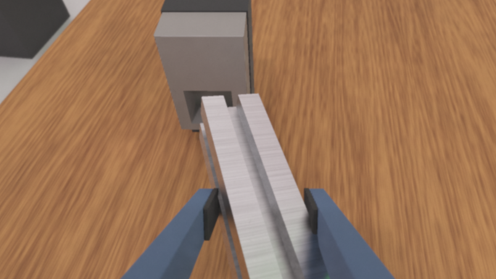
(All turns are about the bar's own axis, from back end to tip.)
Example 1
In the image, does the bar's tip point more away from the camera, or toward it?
Away
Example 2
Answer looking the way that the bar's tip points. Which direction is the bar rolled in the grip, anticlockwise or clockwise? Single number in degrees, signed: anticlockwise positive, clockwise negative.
-11
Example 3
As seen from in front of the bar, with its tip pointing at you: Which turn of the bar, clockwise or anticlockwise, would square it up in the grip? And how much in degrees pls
11° clockwise
